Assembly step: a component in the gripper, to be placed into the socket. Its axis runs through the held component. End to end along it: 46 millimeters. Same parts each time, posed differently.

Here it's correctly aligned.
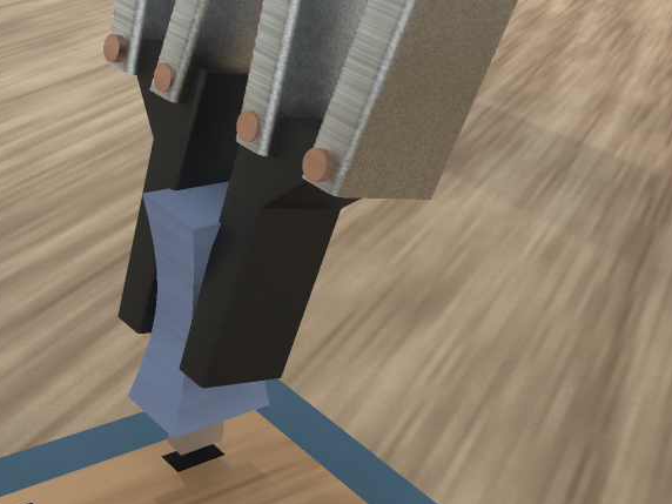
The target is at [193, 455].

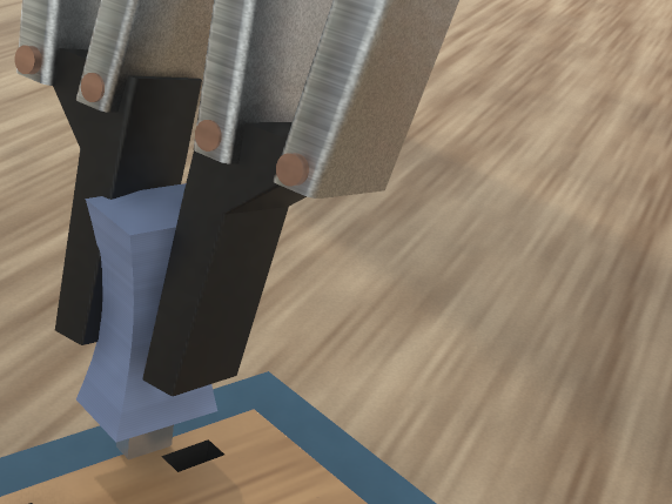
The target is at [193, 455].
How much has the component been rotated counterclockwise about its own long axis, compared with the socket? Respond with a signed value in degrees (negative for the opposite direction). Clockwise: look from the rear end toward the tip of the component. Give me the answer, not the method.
-2

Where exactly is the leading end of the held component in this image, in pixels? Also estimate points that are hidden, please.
[144, 447]

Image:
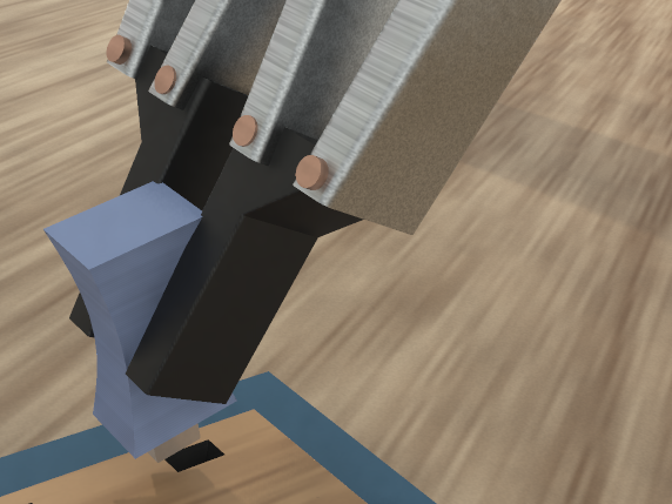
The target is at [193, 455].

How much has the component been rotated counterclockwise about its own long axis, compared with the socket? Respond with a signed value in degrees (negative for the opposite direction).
-2

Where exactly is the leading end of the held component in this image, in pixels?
[173, 445]
